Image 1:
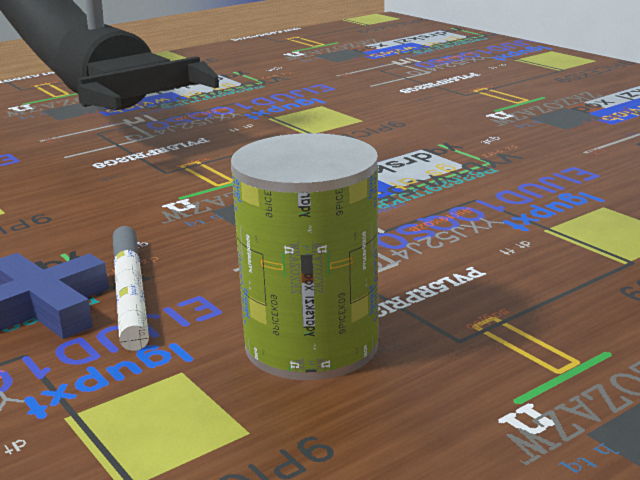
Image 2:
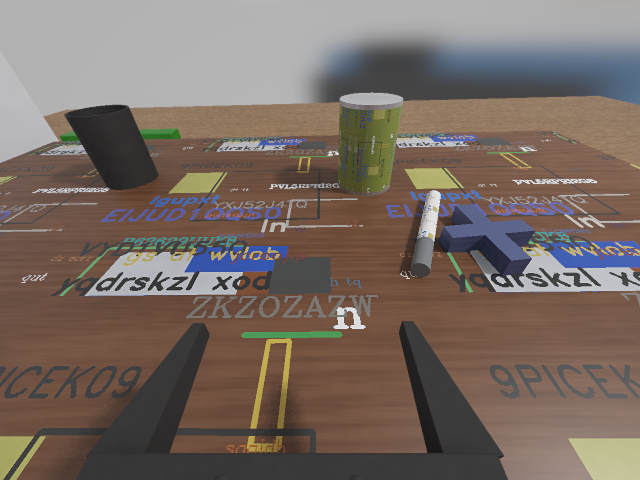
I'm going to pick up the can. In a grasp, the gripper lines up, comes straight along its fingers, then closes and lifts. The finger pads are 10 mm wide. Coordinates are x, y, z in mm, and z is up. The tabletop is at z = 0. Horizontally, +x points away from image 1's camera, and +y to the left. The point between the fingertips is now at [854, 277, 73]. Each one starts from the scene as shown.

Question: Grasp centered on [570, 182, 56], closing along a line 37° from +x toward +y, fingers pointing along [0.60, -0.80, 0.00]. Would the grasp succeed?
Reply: No

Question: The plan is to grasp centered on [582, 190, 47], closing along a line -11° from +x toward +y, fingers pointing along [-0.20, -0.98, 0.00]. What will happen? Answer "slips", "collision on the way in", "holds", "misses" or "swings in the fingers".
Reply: collision on the way in

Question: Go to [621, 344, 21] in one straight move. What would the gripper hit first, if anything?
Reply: The table
